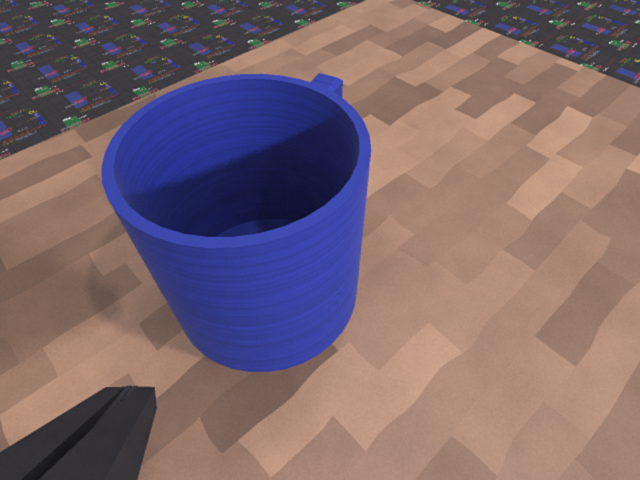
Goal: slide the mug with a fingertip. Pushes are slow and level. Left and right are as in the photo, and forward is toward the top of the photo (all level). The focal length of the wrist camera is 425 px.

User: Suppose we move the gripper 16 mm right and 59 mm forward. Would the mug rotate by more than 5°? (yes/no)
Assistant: yes
